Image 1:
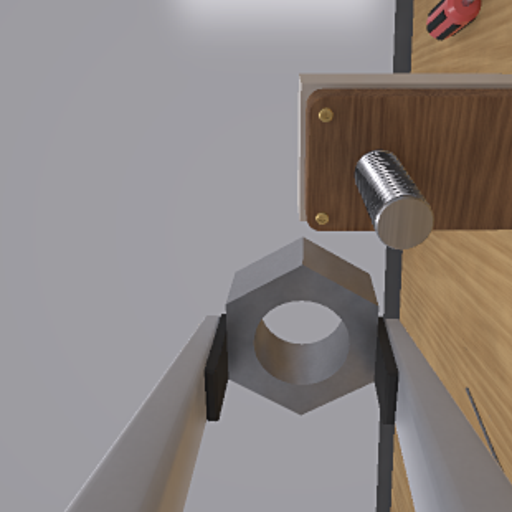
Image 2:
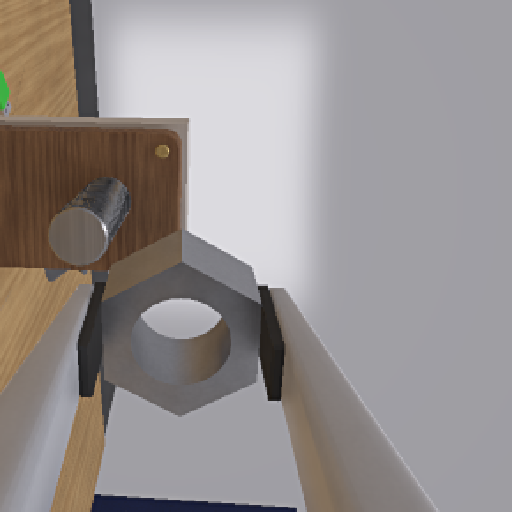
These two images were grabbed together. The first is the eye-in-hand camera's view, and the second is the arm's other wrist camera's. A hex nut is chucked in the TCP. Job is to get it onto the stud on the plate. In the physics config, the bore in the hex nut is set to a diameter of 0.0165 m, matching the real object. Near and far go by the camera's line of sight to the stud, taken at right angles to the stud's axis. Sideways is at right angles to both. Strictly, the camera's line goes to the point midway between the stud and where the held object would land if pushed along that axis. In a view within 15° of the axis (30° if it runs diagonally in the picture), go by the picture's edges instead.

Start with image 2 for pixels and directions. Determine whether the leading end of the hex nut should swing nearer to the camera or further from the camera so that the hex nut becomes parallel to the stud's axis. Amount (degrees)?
Further, 5 degrees

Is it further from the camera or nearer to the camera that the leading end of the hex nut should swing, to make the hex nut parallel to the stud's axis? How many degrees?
Further, 5 degrees

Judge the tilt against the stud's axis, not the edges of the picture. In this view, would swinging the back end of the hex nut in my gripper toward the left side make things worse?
No

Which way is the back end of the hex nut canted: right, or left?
It's canted right.
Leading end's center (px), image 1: (302, 307)
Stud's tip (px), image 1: (405, 224)
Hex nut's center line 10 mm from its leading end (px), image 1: (301, 333)
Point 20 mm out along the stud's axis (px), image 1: (424, 261)
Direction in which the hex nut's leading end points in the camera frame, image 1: [0.02, -0.33, 0.94]
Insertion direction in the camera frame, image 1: [-0.04, -0.44, 0.90]
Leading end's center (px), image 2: (181, 301)
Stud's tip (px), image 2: (77, 237)
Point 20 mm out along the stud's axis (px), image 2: (55, 264)
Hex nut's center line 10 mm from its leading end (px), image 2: (180, 330)
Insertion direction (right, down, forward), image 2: [0.07, -0.23, 0.97]
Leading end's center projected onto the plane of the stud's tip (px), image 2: (190, 240)
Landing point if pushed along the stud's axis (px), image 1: (295, 226)
